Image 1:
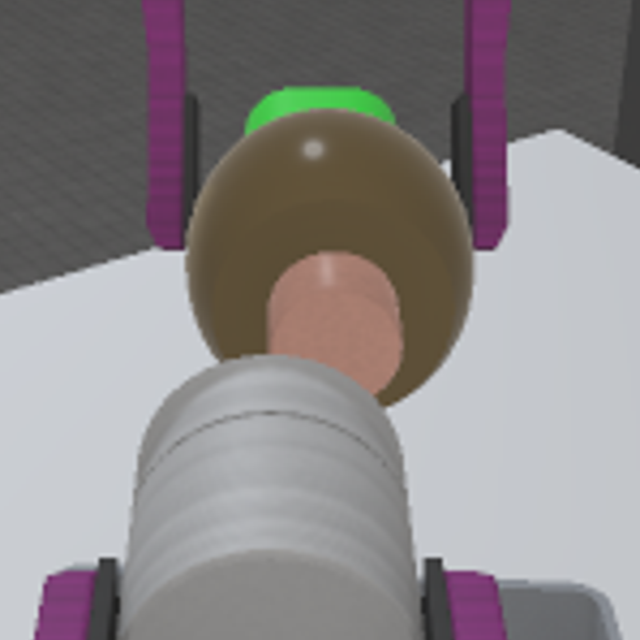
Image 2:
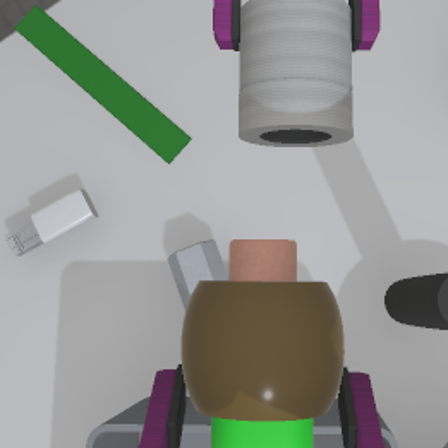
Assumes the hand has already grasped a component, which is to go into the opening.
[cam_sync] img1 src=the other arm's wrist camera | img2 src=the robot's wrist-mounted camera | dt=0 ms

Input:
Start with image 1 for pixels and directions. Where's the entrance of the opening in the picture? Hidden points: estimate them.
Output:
(270, 473)
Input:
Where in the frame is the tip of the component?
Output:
(336, 349)
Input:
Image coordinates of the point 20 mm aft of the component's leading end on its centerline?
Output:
(328, 245)
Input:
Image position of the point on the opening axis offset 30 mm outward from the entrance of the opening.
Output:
(270, 285)
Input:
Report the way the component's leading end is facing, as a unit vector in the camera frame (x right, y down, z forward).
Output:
[0.00, 0.29, -0.96]
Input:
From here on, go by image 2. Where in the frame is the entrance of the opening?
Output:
(295, 136)
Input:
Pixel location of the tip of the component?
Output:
(263, 240)
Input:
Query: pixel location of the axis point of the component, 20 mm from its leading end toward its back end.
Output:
(262, 362)
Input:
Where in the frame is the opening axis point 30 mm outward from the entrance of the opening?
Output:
(295, 311)
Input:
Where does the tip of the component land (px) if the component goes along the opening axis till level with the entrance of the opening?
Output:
(263, 136)
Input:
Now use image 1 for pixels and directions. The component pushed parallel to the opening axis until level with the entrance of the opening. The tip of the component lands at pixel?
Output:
(344, 472)
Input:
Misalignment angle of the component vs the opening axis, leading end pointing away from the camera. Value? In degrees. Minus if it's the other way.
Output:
-1
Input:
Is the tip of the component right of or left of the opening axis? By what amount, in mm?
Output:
Right, 6 mm
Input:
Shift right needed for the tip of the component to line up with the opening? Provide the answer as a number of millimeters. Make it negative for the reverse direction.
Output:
-6
